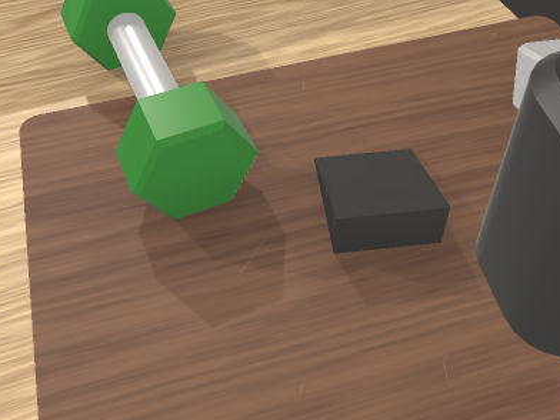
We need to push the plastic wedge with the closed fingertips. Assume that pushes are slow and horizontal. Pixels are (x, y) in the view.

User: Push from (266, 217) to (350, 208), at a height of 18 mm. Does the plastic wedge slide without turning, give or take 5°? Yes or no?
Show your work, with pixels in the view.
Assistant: In the view, it goes mostly right.
The center of mass is at (379, 200). Projected to the push's height, it's at (381, 190).
The push's line passes below the center of mass.
Pushing right, below the center of mass, turns it counterclockwise.
Answer: No
